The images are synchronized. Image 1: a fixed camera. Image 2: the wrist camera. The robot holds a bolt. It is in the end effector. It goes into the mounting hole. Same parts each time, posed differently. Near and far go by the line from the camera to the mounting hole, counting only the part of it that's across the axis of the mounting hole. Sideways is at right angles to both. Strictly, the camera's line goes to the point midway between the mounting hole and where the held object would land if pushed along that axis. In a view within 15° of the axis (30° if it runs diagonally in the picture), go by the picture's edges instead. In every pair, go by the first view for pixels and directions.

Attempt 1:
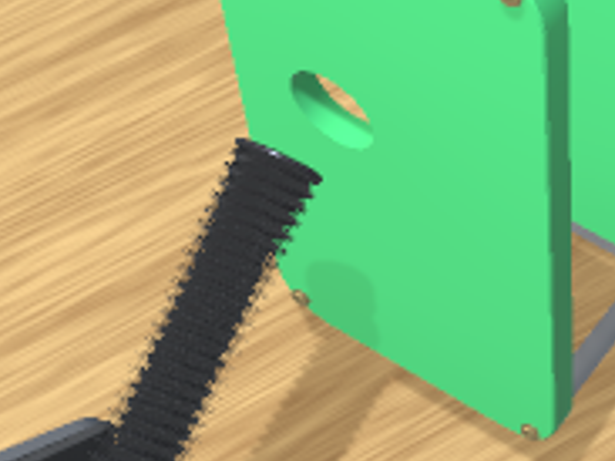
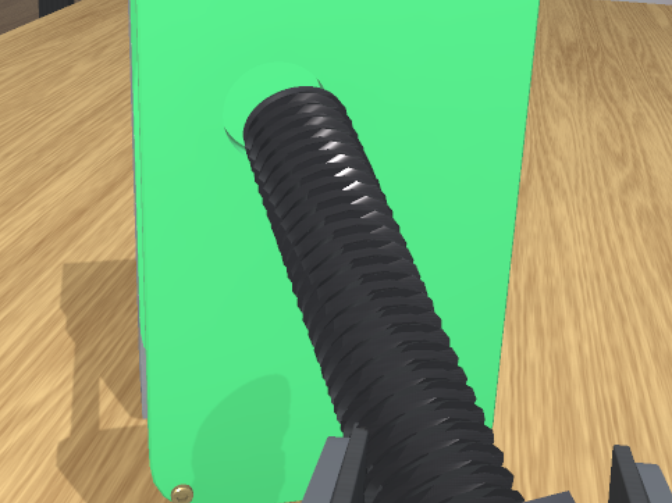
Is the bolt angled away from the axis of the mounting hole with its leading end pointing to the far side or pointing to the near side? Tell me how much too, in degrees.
near side, 18°
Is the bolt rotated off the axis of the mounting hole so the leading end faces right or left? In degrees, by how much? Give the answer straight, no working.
left, 17°
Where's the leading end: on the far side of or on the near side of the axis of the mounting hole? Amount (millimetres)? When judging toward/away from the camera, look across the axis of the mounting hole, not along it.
near side, 2 mm
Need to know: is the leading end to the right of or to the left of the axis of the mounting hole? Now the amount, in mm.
left, 1 mm
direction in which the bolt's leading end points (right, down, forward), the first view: [0.41, -0.91, 0.09]

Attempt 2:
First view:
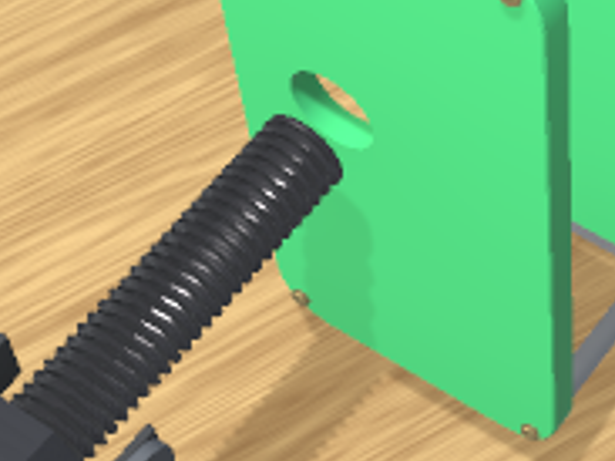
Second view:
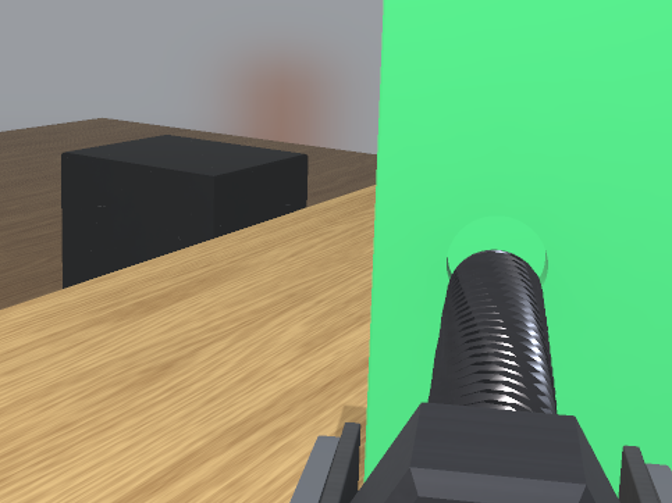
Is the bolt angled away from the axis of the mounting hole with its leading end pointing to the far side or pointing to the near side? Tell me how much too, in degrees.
near side, 2°
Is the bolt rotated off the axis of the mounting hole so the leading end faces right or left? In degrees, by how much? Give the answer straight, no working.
0°
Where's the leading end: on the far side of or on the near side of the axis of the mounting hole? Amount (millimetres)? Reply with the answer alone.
far side, 3 mm
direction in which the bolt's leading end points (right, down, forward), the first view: [0.57, -0.71, 0.41]

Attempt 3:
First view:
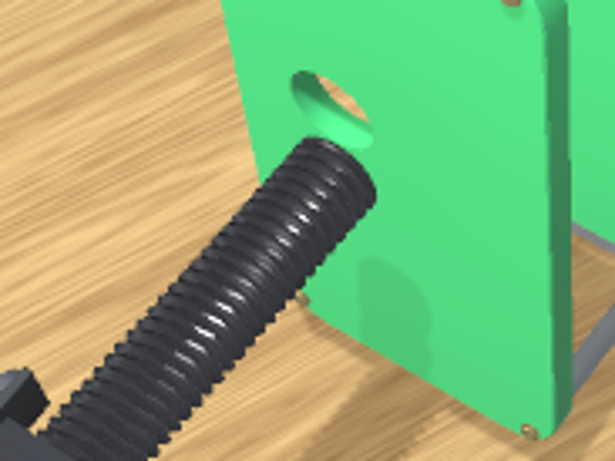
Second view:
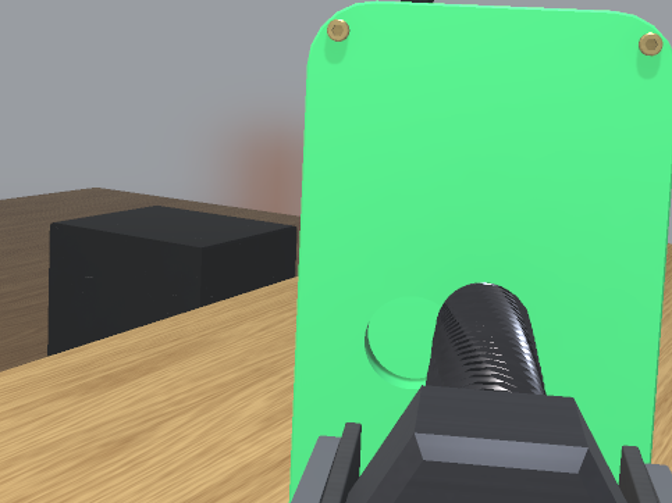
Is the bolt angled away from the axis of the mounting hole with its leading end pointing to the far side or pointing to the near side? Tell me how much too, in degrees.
0°
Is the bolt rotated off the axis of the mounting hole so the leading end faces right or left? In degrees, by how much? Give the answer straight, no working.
0°
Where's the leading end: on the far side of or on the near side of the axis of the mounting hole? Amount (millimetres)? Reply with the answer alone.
near side, 12 mm
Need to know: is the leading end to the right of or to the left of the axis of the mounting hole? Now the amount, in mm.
right, 7 mm
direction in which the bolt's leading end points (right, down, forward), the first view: [0.55, -0.71, 0.44]
